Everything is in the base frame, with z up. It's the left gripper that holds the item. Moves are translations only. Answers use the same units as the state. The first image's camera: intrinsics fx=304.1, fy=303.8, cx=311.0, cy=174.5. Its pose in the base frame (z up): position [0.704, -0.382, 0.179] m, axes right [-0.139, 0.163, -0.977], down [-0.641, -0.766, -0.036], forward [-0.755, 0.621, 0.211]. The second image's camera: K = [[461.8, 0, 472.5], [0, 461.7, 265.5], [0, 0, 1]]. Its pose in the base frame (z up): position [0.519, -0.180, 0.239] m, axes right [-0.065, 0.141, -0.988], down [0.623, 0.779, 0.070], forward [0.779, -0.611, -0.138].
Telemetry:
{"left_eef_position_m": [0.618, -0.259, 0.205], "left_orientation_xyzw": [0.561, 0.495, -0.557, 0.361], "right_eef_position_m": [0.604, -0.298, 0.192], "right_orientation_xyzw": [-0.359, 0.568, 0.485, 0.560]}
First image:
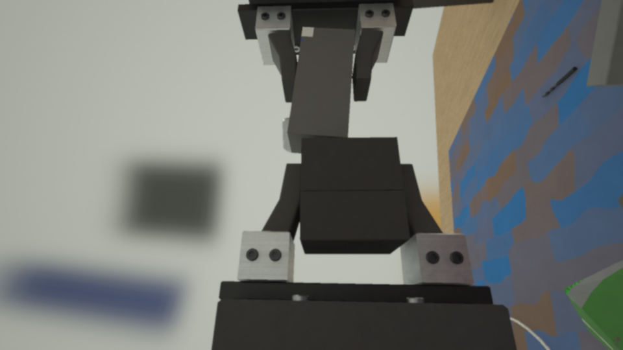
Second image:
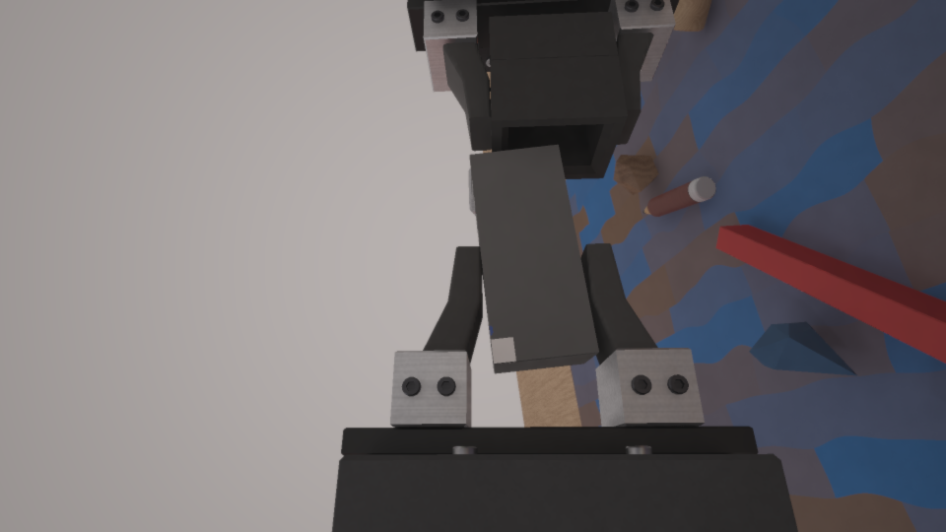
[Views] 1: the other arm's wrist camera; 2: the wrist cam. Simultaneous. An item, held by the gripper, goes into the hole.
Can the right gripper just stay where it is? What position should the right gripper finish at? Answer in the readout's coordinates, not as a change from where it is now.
[0.604, -0.298, 0.192]
